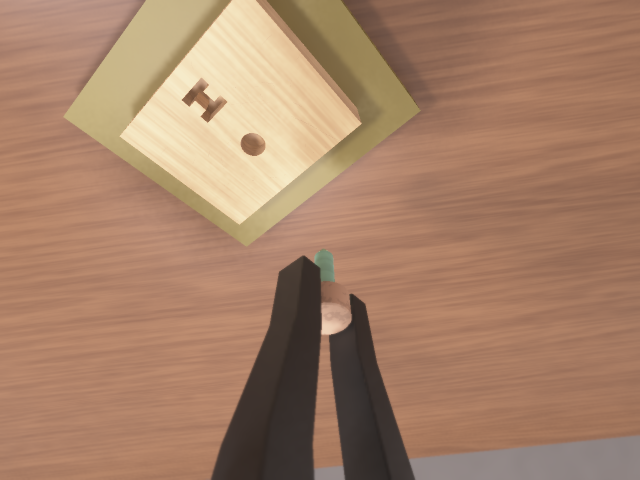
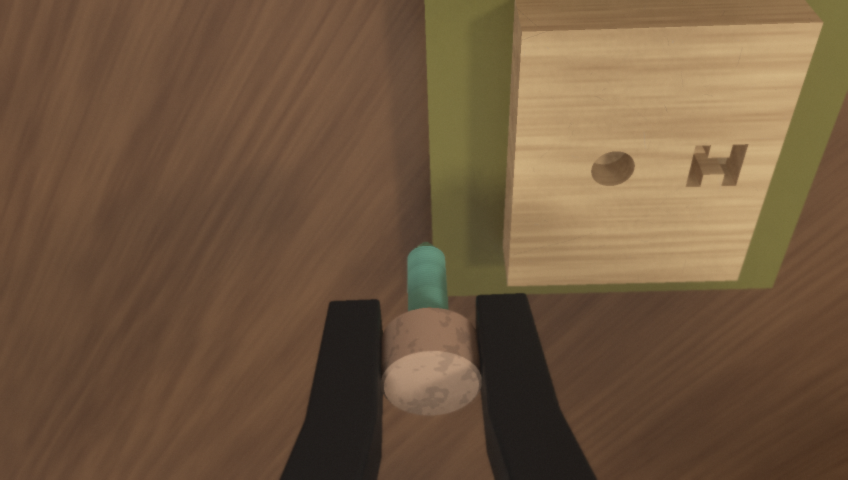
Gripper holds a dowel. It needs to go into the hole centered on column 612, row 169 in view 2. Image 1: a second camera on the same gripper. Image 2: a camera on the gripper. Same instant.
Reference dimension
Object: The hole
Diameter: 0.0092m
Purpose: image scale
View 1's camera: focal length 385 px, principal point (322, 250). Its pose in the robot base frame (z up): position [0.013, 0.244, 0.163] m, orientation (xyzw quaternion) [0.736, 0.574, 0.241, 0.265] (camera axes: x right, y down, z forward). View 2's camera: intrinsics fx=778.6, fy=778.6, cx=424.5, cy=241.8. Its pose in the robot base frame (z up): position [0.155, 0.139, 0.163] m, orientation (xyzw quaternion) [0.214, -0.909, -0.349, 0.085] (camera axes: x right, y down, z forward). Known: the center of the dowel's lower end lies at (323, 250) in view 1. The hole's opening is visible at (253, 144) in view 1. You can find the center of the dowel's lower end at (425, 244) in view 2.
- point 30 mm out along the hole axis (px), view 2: (642, 266)

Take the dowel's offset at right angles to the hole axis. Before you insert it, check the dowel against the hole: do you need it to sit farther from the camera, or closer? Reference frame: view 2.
Farther

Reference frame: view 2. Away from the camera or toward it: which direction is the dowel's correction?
Away from the camera.
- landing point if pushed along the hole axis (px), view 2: (424, 166)
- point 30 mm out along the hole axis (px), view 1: (245, 188)
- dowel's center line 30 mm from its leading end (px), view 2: (430, 369)

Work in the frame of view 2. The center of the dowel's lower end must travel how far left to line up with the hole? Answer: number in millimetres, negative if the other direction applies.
-39.1

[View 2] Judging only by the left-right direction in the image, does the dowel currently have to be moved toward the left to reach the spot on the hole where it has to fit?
No
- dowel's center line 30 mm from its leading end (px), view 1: (326, 311)
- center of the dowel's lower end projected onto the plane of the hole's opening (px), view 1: (320, 211)

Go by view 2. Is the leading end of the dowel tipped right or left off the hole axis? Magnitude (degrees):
left, 1.4 deg

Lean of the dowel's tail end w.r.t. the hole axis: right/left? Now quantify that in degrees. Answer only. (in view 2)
right, 1.4 deg
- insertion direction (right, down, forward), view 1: [-0.05, -0.67, 0.74]

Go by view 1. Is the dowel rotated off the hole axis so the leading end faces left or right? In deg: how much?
right, 1.4 deg
